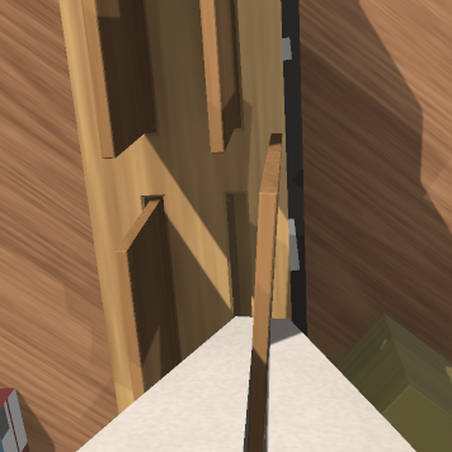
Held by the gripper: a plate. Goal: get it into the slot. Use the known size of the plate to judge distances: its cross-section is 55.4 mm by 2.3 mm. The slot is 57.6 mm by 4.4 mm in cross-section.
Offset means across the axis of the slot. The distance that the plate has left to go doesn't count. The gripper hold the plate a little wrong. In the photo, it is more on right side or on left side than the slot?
Right side
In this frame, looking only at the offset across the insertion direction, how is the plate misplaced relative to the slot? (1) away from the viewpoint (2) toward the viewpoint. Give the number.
2
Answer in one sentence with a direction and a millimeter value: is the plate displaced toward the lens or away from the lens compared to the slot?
It is displaced 16 mm toward the lens.
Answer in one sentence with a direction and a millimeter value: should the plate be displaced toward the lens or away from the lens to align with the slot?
It should be displaced 16 mm away from the lens.
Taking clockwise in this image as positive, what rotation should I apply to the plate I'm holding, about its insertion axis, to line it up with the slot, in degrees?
-5.5°
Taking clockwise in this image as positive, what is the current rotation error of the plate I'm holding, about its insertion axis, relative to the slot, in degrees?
+5.5°
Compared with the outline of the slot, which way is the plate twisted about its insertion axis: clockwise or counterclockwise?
It's twisted clockwise.
